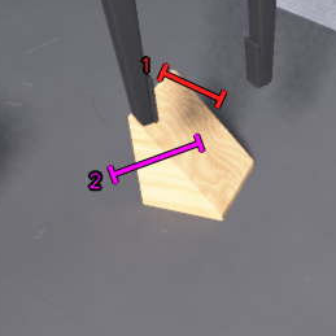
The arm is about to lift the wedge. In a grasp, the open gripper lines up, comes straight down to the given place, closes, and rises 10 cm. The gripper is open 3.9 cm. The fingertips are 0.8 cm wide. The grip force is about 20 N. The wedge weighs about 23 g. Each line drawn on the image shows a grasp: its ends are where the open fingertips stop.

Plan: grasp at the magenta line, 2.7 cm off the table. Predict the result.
It slips out as the fingers close.
